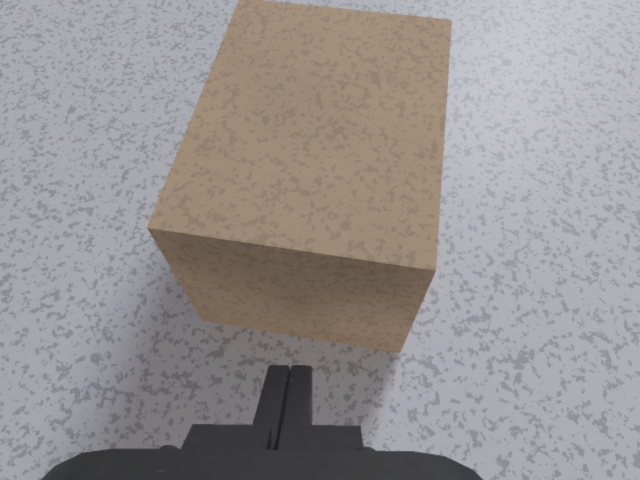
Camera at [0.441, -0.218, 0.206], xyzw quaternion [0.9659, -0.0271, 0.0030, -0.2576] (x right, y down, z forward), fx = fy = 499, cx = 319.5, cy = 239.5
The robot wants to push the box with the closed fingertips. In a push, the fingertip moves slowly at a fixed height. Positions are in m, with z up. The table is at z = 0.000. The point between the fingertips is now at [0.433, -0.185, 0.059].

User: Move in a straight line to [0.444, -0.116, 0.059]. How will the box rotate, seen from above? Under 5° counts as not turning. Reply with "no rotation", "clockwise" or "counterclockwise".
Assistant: no rotation

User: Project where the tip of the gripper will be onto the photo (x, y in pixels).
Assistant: [316, 196]

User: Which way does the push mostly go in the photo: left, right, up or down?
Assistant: up

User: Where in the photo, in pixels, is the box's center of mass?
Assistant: [320, 177]

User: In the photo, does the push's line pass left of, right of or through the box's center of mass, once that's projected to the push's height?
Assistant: Through it
